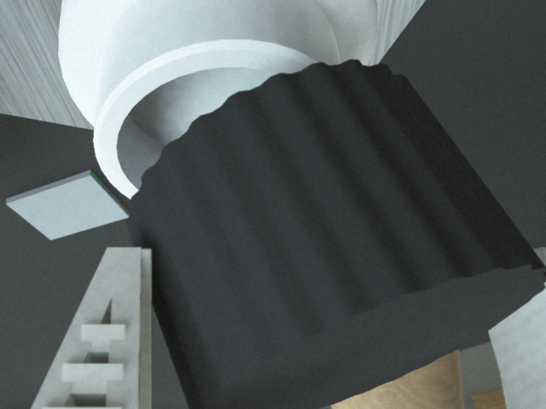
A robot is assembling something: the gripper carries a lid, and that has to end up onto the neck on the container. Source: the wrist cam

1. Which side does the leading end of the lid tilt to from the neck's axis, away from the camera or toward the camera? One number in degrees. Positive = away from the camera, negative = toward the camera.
-4

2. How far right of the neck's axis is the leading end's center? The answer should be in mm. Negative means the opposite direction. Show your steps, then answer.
Leading end at (270, 188), neck at (220, 151)
Gap along the axis ≈ 7.1 mm
Pushed straight on, it lands at (266, 152)
Its miss has a component of 46.1 px right
Scale that way ≈ 6.43 px/mm
Offset = 46.1 / 6.43 = 7.2 mm
Final answer: +7.2

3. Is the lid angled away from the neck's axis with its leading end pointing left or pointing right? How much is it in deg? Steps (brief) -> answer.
Leading end at (270, 188)
20 mm back along its center line: (328, 300)
If it were straight, that would be at (284, 306)
The difference has a component of 45.3 px right
At about 7.58 px/mm, that's 45.3 / 7.58 = 6.0 mm
Its back end leans asin(6.0 / 20) = 17° that way, so its leading end points left
Final answer: left, 17°

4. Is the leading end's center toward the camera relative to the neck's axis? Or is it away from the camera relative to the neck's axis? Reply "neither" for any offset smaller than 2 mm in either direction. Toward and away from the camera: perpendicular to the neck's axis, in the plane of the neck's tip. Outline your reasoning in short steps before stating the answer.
Leading end at (270, 188), neck at (220, 151)
Gap along the axis ≈ 7.1 mm
Pushed straight on, it lands at (266, 152)
Its miss has a component of 6.3 px away from the camera
Scale that way ≈ 4.24 px/mm
Offset = 6.3 / 4.24 = 1.5 mm
Final answer: neither

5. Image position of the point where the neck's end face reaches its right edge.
(345, 134)

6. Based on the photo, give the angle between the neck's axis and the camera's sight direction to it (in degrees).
49°

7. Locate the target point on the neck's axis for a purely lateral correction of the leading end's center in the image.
(222, 188)
